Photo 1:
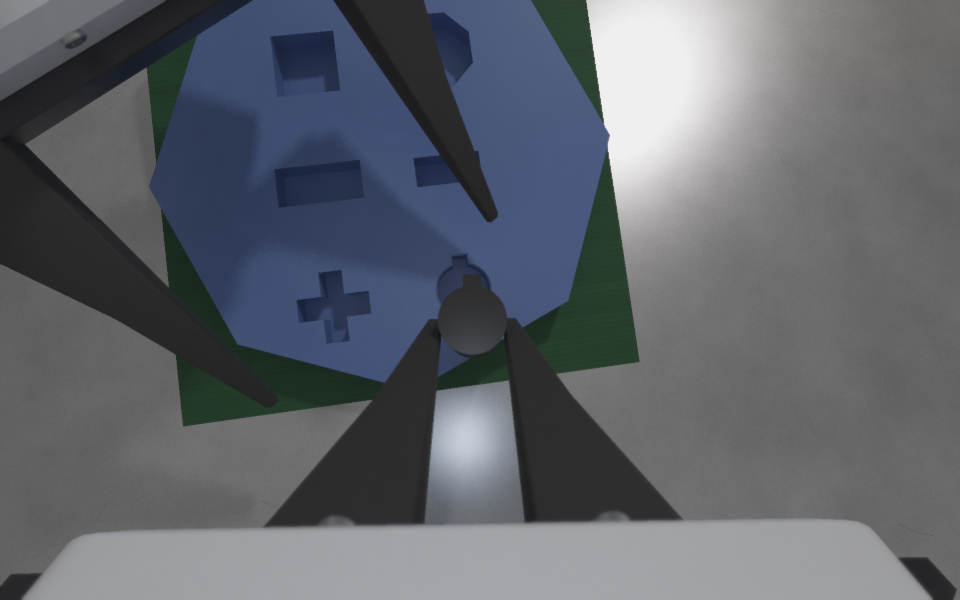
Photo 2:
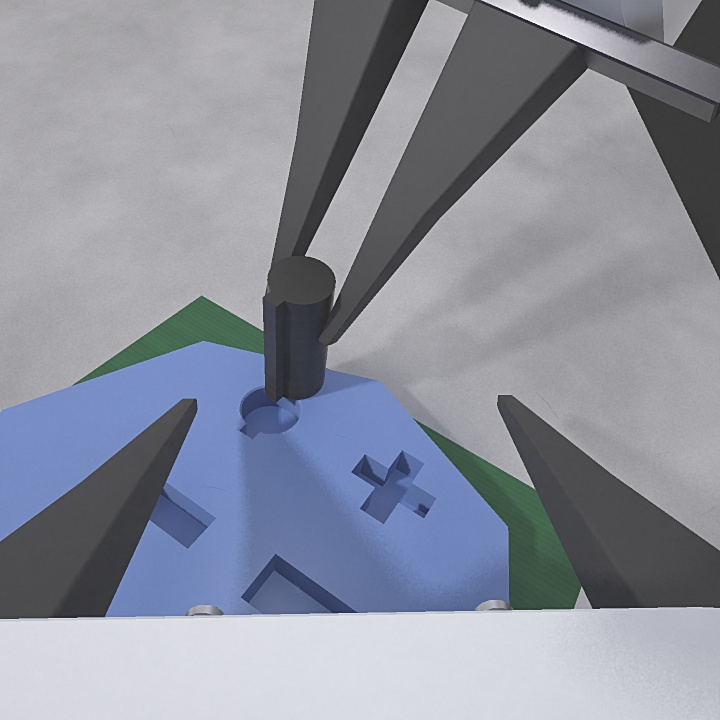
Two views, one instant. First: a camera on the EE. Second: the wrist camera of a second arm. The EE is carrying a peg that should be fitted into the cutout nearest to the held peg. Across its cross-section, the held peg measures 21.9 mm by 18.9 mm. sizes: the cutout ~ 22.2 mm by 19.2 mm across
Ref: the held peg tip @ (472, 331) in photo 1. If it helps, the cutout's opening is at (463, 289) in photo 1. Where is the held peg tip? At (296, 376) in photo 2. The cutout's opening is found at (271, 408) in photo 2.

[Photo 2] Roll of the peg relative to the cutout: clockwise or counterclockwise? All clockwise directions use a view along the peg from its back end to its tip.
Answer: Clockwise

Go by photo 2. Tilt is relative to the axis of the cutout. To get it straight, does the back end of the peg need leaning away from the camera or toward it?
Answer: Away from the camera

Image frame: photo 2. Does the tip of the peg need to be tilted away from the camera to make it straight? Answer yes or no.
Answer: no

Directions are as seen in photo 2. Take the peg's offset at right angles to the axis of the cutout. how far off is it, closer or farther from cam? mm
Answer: farther, 13 mm
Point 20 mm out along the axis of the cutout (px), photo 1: (465, 286)
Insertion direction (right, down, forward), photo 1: [-0.06, 0.06, 1.00]
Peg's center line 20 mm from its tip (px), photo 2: (298, 339)
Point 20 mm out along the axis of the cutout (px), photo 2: (273, 367)
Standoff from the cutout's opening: 1 mm
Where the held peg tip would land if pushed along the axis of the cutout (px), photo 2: (296, 379)
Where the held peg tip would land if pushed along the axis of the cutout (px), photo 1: (472, 331)

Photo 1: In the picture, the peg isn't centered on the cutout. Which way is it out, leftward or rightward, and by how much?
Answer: Rightward, 3 mm

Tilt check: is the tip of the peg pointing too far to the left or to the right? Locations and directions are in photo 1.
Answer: right
